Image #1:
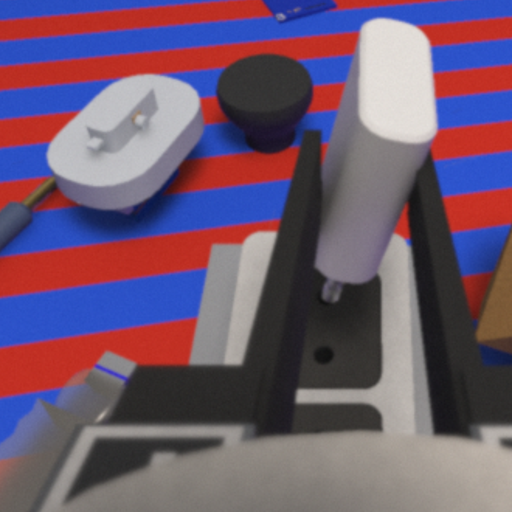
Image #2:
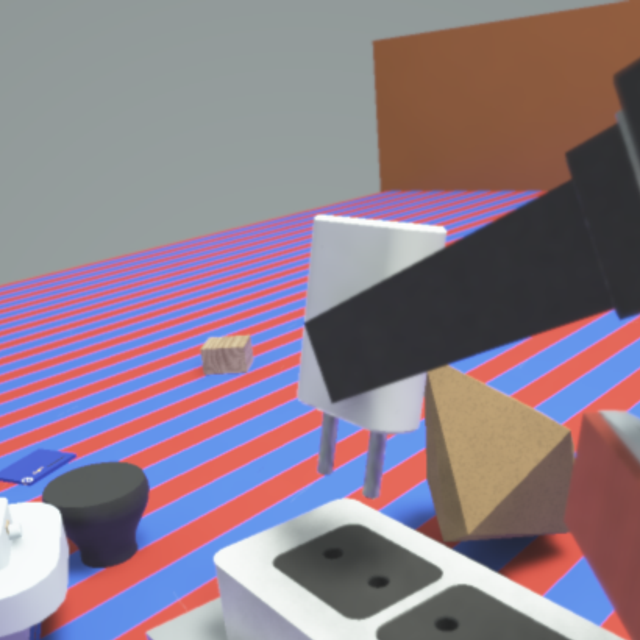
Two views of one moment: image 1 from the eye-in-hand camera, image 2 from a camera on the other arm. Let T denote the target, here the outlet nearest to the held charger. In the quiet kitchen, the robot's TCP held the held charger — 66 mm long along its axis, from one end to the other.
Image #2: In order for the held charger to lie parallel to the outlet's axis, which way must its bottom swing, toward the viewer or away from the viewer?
away
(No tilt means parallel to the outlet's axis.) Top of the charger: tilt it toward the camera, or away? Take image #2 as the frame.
Toward
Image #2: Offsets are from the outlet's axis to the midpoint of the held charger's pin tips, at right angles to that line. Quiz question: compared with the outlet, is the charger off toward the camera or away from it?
Away from it
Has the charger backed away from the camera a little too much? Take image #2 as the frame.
Yes
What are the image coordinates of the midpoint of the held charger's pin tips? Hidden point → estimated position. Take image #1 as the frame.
(331, 265)
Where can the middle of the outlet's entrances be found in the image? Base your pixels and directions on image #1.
(325, 324)
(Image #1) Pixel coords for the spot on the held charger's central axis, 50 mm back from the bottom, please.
(378, 129)
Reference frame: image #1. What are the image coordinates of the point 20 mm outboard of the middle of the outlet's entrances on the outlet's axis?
(322, 282)
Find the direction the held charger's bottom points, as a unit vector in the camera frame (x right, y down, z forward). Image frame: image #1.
[-0.25, 0.67, 0.70]
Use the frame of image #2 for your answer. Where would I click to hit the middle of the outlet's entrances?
(355, 566)
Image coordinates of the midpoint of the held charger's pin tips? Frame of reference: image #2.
(346, 484)
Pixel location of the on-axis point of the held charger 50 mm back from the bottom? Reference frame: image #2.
(369, 290)
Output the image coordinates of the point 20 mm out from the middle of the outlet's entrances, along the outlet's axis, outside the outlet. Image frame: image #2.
(349, 500)
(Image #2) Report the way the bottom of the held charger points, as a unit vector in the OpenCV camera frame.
[-0.09, 0.95, 0.29]
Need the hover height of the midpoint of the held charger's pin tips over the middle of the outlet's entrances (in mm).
22.6 mm
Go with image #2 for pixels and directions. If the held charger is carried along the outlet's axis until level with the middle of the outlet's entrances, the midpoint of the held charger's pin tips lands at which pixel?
(352, 558)
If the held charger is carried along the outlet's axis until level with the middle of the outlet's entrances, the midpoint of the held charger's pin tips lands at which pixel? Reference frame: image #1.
(333, 314)
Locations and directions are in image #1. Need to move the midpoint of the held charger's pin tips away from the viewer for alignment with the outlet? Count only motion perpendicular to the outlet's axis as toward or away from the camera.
no
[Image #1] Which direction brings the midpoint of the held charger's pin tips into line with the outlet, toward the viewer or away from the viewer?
toward
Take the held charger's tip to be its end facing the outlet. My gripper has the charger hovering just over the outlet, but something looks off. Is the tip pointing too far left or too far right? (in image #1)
Too far left.
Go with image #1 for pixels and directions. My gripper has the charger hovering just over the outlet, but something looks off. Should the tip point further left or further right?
Further right.
